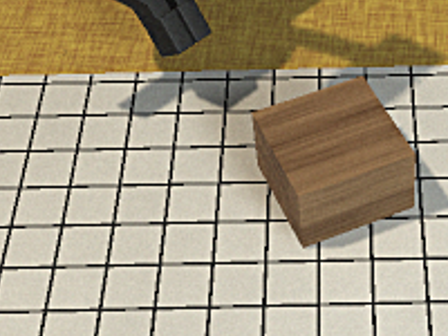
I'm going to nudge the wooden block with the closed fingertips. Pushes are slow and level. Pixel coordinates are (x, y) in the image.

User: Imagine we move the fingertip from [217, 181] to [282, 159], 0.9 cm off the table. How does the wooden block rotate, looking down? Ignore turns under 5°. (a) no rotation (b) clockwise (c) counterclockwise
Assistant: b
